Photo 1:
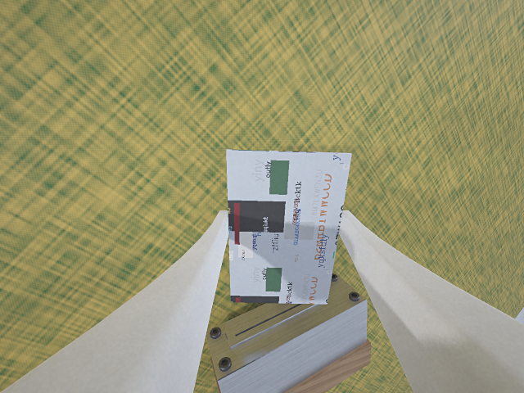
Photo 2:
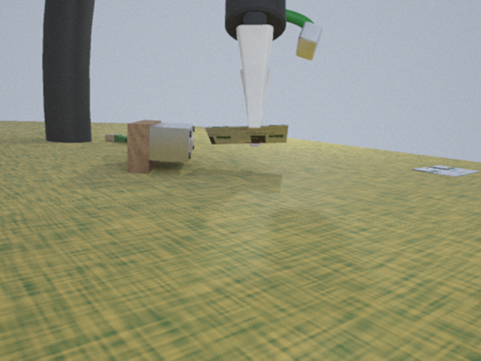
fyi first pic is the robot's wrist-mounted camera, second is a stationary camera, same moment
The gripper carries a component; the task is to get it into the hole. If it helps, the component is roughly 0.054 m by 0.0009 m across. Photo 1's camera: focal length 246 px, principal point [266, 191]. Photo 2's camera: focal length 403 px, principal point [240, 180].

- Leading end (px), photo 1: [279, 302]
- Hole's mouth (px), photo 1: [277, 315]
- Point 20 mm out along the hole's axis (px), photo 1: [273, 289]
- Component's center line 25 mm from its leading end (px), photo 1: [281, 266]
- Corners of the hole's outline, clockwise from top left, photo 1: [236, 334], [312, 297], [313, 298], [237, 335]
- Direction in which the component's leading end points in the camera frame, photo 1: [-0.03, 0.93, 0.37]
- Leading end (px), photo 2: [208, 136]
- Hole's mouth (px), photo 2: [192, 142]
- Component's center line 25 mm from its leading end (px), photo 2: [231, 135]
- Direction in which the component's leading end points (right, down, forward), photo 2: [-1.00, 0.02, 0.07]
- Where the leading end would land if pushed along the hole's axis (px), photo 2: [192, 135]
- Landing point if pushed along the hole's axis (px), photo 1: [282, 325]
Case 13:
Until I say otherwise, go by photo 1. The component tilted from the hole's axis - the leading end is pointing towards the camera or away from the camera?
Away
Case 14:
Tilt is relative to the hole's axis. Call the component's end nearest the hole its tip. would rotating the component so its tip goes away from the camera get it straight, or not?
no
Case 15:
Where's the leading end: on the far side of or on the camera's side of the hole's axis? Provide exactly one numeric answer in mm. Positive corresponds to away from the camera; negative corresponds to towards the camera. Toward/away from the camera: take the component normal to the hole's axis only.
-7.4
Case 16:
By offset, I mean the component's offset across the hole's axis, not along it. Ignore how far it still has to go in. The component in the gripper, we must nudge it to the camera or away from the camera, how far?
Away from the camera, 7.4 mm.
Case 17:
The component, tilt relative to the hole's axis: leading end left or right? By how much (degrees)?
9 deg left
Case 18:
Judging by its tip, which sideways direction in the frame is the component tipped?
Left
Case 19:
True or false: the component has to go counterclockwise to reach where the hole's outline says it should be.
True.
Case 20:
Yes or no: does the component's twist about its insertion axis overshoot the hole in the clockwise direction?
Yes
